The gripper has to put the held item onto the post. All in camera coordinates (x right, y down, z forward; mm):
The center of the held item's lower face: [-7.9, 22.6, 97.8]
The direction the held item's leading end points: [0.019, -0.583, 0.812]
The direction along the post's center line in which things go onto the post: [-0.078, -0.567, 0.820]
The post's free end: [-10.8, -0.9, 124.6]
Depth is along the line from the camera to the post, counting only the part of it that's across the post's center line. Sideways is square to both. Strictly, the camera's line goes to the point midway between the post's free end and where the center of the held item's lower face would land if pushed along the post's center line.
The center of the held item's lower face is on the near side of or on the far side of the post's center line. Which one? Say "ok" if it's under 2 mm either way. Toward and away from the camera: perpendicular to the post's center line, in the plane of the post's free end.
Far side

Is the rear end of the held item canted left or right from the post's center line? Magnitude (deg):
Left, 6°

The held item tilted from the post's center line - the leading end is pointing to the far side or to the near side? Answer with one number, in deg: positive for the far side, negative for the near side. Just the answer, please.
-1
